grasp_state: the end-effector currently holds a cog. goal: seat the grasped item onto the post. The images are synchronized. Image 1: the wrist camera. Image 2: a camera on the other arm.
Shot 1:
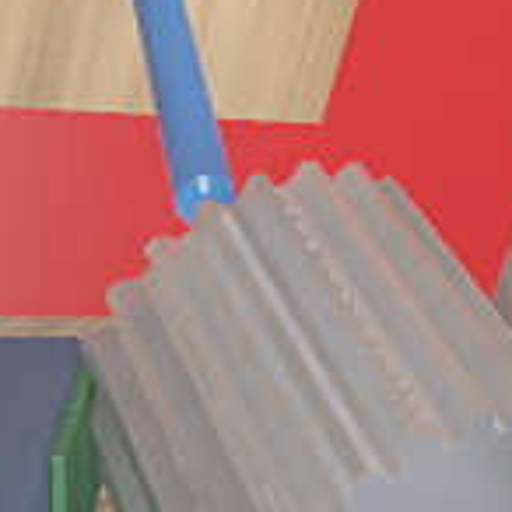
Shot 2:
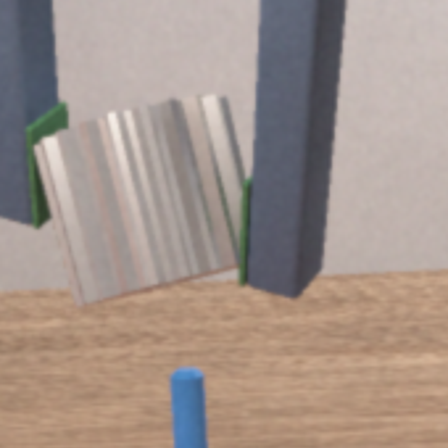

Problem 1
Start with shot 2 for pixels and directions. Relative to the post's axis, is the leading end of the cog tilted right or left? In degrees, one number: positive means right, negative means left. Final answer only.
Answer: +11
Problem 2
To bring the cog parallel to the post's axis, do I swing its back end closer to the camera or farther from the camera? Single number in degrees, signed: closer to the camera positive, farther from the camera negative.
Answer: +8
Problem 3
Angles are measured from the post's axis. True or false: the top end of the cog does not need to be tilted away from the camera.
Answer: True
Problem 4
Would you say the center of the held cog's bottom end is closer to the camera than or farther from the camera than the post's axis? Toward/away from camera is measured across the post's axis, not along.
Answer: farther
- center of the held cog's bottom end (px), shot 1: [259, 321]
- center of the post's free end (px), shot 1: [207, 208]
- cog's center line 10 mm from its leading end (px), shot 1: [318, 424]
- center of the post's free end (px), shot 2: [186, 369]
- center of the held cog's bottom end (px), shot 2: [170, 283]
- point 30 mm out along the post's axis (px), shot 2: [175, 165]
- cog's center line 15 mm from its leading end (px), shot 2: [145, 183]
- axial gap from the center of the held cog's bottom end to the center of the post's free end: 13.0 mm
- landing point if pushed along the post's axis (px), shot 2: [175, 368]
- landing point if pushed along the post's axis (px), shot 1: [228, 204]
